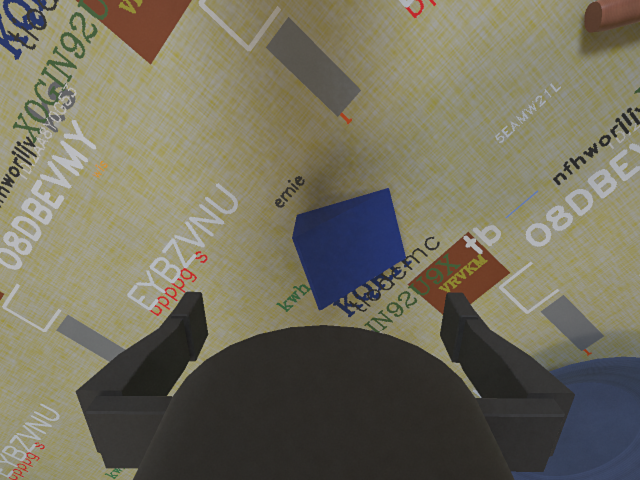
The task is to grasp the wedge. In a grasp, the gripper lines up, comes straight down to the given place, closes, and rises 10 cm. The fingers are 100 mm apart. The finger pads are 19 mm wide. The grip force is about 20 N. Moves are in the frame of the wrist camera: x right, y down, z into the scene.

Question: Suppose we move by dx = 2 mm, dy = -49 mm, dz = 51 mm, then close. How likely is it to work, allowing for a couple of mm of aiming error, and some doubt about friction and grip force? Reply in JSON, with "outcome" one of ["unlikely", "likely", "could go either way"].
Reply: {"outcome": "unlikely"}

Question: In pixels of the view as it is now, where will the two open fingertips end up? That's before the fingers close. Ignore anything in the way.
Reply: (237, 208) and (415, 208)
